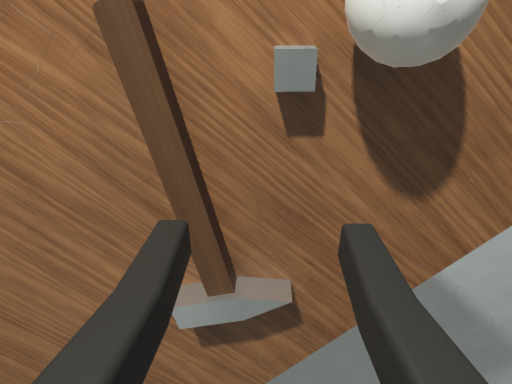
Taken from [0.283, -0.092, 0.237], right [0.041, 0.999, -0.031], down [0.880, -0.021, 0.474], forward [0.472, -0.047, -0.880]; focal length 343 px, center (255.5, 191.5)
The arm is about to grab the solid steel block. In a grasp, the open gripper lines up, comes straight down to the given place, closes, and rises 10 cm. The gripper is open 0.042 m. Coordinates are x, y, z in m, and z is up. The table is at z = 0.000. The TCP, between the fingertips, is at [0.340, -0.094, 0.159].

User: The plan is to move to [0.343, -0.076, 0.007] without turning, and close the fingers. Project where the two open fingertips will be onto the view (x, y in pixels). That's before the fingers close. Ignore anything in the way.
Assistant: [262, 107] and [324, 108]

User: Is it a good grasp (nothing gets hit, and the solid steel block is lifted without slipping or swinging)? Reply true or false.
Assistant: false

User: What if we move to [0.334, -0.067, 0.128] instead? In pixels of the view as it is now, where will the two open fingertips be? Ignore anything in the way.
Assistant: [283, 170] and [405, 171]

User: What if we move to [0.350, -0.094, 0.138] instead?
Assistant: [205, 225] and [326, 227]

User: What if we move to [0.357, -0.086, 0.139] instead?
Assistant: [230, 244] and [350, 246]

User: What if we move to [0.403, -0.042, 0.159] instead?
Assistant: [355, 378] and [473, 381]
